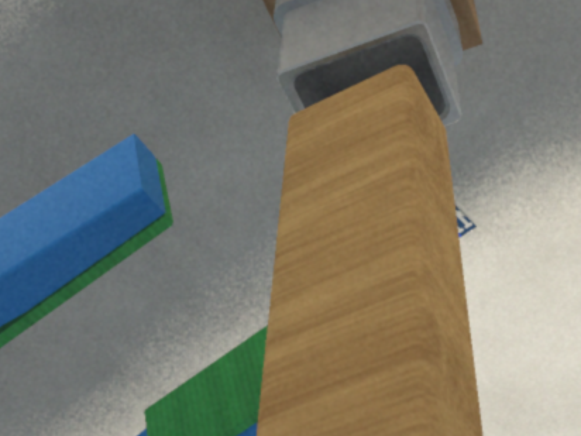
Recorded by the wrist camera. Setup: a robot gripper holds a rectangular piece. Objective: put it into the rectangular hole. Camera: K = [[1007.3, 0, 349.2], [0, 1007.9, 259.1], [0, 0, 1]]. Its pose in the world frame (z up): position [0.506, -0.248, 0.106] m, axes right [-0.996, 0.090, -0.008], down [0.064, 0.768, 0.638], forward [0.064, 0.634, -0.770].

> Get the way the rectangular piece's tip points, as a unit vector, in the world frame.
[0.00, 0.00, -1.00]
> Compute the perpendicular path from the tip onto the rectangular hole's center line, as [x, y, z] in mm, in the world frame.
[-0.5, 0.9, 0.0]
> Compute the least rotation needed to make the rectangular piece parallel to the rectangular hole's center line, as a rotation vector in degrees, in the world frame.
[0, 0, 0]
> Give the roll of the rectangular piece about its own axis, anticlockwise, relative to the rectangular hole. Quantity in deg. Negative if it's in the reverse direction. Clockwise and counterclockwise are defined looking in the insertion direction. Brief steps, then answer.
Across its tip, its midline runs from (314, 148) to (422, 98)
Matched to the rectangular hole, that would run from (311, 142) to (425, 104)
So it's rolled about 6° anticlockwise
So: 6
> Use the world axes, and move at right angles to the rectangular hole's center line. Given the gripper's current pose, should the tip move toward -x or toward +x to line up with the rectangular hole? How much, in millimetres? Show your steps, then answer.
Move to the right ≈ 0.5 mm, along [-1.00, 0.07, 0.00]
Move away from the viewer ≈ 0.8 mm, along [0.07, 1.00, 0.00]
x: 0.5 × -1.0 + 0.8 × 0.07 = -0.4 mm
So: -x, 0.4 mm
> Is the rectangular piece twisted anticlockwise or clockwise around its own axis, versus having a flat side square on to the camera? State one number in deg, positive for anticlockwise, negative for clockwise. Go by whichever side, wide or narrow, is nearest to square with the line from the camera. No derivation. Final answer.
27
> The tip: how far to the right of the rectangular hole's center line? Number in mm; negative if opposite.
-0.5
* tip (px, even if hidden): (367, 123)
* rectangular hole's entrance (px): (370, 97)
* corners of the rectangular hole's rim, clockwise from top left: (289, 79), (417, 33), (449, 114), (327, 156)
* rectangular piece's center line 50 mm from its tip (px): (369, 326)
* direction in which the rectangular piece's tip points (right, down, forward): [0.01, -0.64, 0.77]
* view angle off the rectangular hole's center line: 30°
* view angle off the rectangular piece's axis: 32°
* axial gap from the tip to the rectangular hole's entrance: 10.1 mm
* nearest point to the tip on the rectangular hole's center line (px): (370, 128)
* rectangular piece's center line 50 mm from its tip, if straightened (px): (369, 326)
